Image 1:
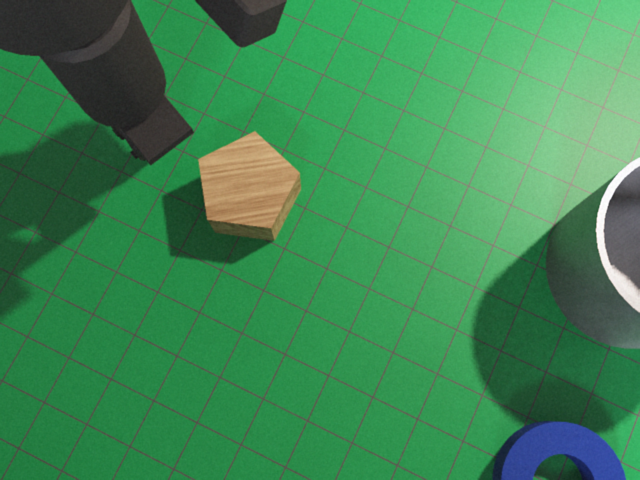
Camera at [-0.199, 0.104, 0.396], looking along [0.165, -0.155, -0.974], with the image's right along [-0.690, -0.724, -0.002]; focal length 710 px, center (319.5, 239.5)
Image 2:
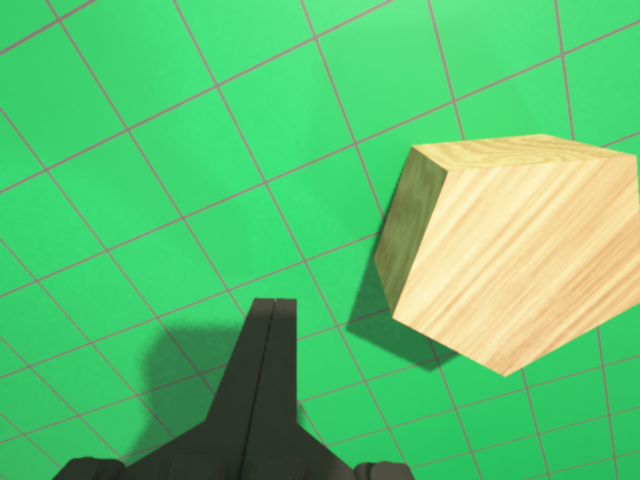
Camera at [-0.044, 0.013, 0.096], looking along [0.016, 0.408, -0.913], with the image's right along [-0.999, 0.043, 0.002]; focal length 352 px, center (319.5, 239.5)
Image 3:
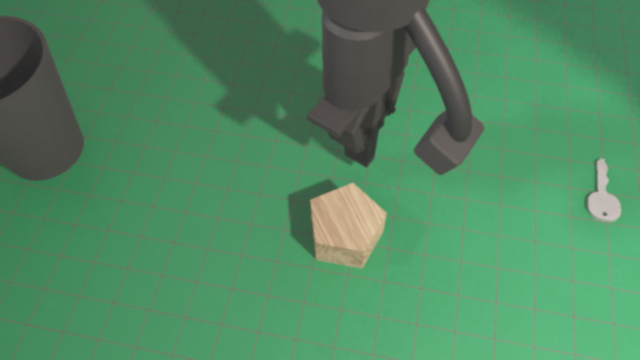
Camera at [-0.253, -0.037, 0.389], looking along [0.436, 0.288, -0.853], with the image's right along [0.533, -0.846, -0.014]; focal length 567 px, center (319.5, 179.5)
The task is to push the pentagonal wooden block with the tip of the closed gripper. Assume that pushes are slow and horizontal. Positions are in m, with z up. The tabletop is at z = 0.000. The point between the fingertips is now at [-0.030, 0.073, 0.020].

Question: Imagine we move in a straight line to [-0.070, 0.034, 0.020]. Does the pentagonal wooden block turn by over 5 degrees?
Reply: Yes.

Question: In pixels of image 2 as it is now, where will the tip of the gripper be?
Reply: [442, 180]

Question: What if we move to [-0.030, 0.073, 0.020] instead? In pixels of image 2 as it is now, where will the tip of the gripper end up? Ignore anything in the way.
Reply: [276, 331]
